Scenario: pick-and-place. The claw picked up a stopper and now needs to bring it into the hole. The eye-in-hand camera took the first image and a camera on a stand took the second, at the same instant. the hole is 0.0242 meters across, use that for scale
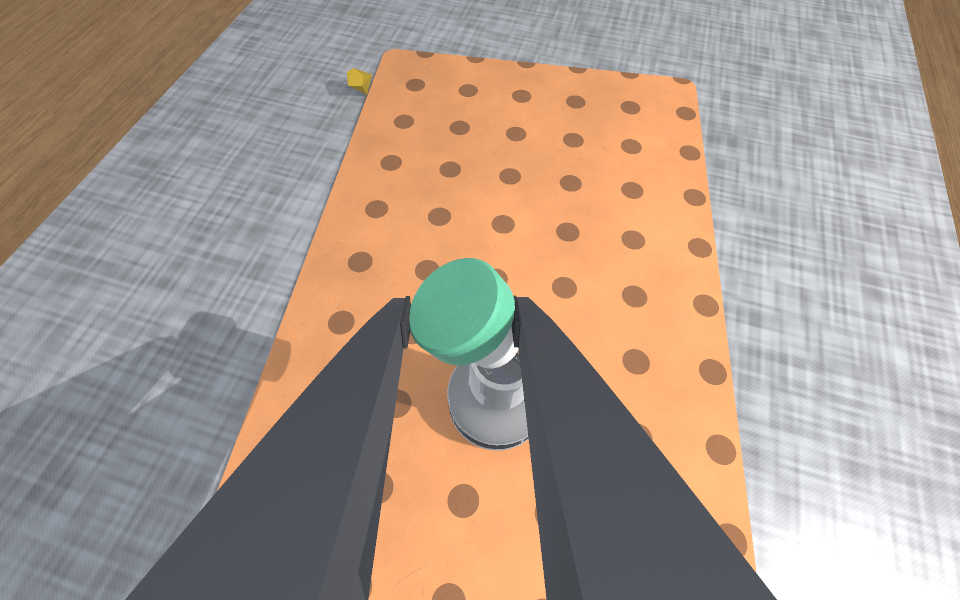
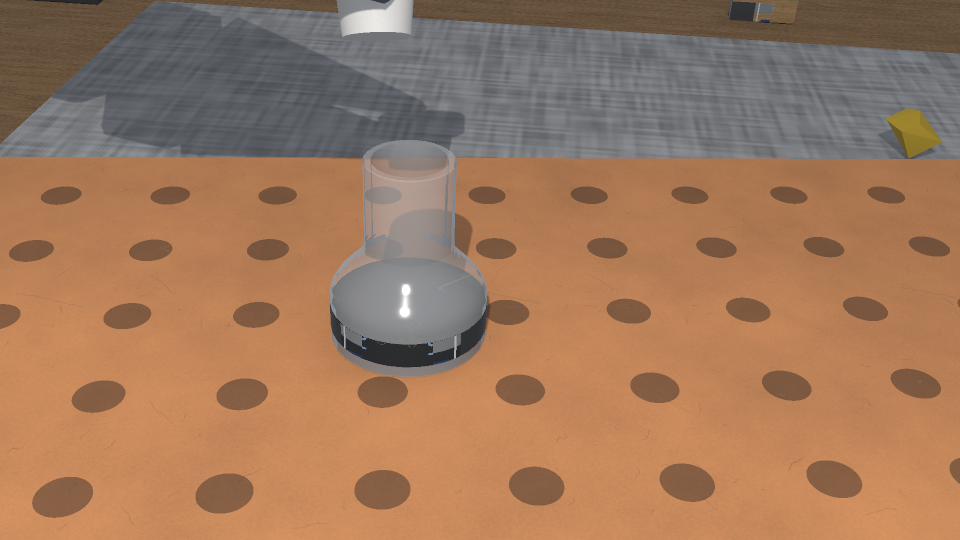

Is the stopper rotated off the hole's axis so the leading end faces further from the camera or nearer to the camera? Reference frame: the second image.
Nearer
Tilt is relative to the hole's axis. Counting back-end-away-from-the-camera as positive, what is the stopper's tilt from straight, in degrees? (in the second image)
28 degrees
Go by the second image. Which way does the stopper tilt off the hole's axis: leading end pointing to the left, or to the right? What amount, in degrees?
Right, 2°
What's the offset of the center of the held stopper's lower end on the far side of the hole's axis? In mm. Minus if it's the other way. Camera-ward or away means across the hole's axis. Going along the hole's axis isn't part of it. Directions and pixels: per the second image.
4.1
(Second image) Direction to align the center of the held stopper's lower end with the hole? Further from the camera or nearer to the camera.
Nearer
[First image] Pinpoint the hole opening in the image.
[503, 357]
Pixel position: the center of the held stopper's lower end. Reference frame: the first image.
[494, 340]
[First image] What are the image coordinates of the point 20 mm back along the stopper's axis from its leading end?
[467, 316]
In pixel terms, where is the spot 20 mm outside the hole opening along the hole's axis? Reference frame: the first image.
[506, 338]
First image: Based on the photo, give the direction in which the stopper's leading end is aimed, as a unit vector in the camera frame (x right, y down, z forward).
[0.45, 0.45, 0.77]
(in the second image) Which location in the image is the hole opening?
[409, 159]
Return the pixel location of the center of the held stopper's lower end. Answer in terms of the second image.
[376, 36]
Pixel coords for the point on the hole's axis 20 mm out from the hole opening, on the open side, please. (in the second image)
[410, 99]
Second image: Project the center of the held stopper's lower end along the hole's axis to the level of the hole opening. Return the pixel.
[378, 153]
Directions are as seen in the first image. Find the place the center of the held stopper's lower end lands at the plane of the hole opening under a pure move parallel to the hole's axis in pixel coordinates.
[490, 377]
